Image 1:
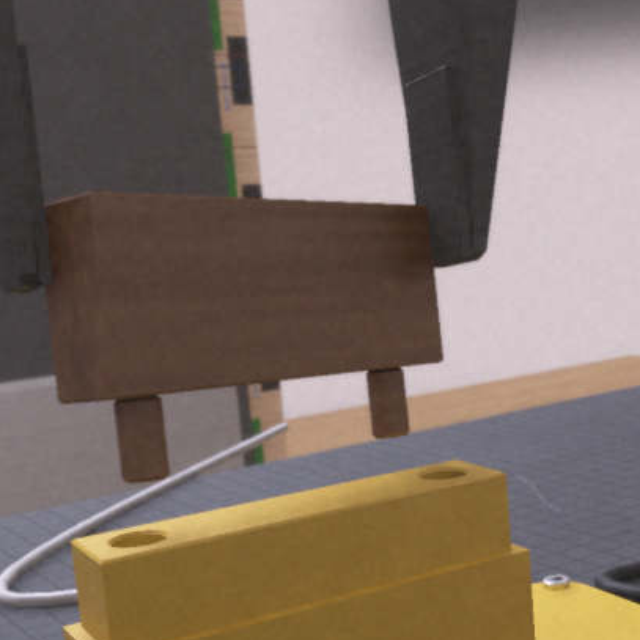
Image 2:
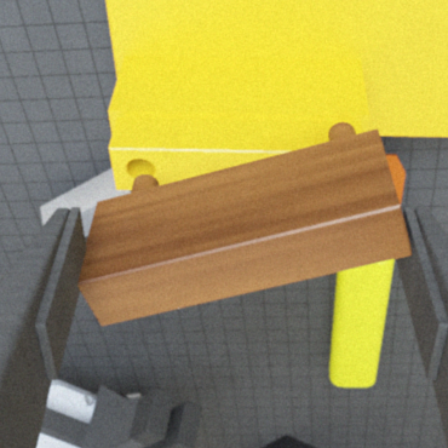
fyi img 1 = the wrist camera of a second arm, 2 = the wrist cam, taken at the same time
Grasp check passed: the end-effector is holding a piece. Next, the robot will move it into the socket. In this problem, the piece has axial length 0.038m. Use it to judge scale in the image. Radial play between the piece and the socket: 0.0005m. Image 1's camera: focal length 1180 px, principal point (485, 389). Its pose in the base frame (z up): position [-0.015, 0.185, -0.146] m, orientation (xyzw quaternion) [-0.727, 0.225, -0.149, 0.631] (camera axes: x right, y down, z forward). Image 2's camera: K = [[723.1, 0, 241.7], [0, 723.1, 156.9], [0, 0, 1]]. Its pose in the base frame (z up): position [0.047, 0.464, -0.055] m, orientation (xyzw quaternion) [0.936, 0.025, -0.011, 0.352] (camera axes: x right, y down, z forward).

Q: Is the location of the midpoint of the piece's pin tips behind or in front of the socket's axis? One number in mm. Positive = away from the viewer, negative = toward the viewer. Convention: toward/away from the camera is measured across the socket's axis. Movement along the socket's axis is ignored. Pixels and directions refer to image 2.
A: -9.6
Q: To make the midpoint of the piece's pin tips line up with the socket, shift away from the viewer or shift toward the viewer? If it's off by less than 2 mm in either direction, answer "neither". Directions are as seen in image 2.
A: away
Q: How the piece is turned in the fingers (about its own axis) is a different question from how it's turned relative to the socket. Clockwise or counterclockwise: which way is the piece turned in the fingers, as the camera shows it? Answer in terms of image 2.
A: counterclockwise
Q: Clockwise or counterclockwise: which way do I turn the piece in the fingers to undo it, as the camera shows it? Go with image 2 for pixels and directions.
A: clockwise
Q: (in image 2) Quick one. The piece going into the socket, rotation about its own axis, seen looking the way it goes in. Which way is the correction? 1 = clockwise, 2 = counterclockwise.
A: 1
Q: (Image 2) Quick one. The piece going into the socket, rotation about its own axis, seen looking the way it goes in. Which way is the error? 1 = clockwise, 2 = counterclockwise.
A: 2
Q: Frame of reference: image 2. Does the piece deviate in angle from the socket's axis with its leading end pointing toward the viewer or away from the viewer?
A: away
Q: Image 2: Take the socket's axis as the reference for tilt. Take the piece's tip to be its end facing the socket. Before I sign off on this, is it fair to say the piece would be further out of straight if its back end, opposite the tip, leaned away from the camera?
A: No
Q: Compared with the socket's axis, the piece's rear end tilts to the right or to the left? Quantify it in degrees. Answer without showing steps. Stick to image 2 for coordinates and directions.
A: 2 degrees right
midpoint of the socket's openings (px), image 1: (302, 503)
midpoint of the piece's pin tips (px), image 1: (281, 456)
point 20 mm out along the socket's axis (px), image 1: (289, 367)
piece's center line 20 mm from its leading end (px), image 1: (267, 324)
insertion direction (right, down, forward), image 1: [0.07, 0.99, 0.16]
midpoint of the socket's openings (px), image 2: (236, 172)
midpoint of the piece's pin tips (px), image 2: (241, 158)
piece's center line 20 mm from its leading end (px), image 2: (241, 211)
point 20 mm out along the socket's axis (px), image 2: (232, 231)
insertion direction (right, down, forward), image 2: [0.04, -0.66, 0.75]
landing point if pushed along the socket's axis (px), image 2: (242, 143)
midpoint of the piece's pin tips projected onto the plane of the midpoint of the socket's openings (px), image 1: (284, 490)
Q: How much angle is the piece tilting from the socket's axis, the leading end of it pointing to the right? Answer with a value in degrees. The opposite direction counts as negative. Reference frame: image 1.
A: 1
